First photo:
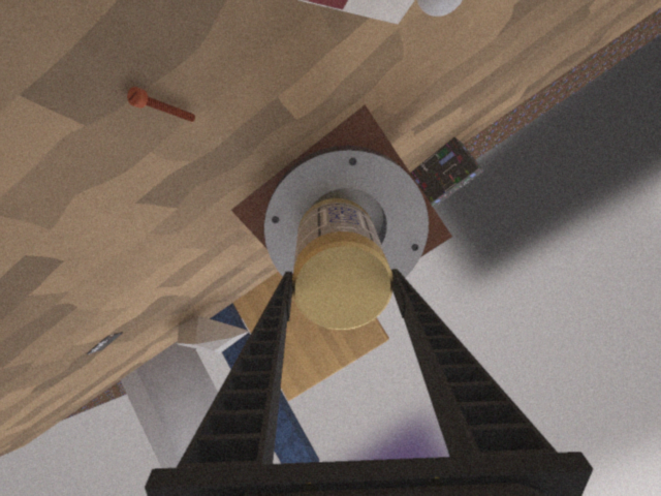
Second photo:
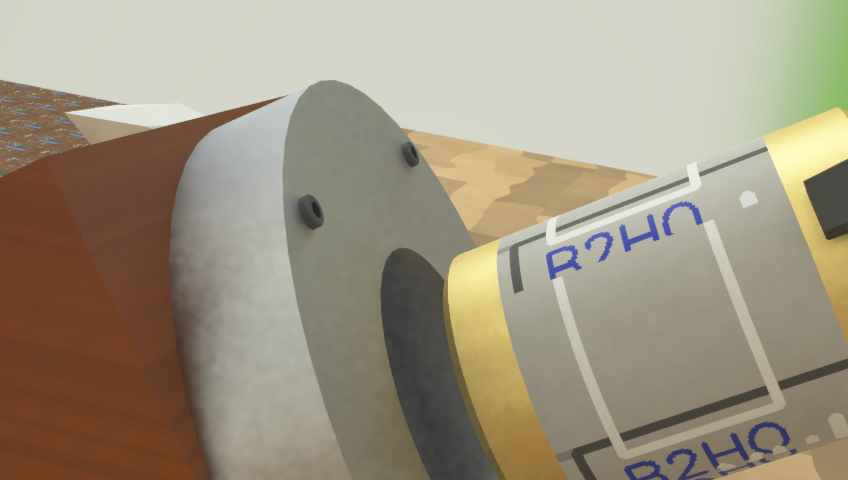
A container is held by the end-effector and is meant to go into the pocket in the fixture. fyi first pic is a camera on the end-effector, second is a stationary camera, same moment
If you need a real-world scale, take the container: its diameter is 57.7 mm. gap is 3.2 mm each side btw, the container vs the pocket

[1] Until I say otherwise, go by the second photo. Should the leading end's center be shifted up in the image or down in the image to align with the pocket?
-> up
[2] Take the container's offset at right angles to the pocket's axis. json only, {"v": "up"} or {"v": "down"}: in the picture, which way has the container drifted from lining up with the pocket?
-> {"v": "down"}
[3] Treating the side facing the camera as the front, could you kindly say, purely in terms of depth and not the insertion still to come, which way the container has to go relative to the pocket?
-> Toward the front
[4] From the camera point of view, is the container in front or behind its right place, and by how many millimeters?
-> Behind, 8.2 mm
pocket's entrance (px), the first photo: (345, 228)
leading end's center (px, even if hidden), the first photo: (335, 234)
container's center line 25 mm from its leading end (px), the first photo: (337, 247)
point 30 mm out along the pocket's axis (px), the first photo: (349, 244)
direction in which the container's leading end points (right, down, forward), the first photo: [-0.04, -0.42, 0.91]
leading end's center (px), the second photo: (501, 391)
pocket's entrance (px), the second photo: (456, 398)
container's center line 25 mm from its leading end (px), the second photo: (617, 350)
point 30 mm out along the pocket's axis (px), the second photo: (598, 348)
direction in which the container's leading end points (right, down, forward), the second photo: [-0.89, 0.36, 0.27]
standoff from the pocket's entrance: 6.9 mm
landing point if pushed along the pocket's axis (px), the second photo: (470, 401)
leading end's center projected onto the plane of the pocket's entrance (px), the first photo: (335, 230)
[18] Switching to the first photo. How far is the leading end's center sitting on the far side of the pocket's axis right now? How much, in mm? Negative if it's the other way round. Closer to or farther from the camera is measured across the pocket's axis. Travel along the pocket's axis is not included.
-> 0.4
